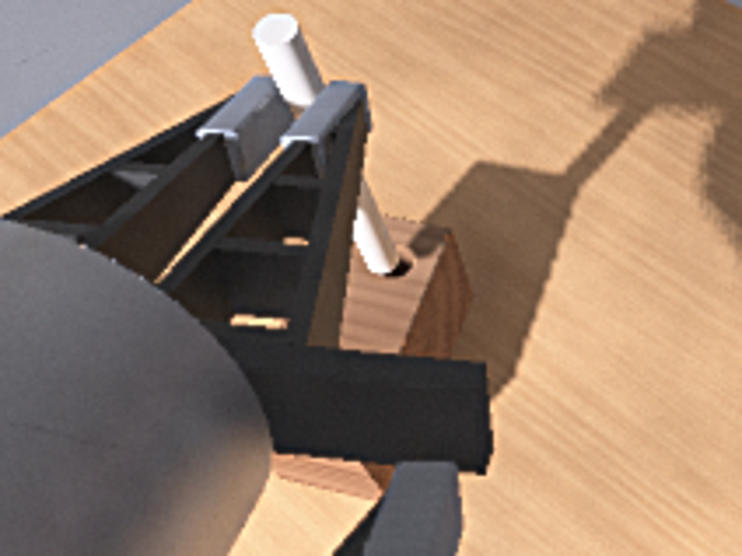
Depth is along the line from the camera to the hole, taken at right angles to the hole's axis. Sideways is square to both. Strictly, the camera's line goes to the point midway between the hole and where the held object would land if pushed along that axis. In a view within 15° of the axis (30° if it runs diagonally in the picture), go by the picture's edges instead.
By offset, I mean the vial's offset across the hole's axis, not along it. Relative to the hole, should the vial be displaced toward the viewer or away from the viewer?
Away from the viewer
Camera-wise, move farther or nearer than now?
Farther
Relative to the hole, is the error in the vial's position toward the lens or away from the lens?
Toward the lens
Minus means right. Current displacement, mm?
2.8 mm
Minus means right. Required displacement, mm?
-2.8 mm
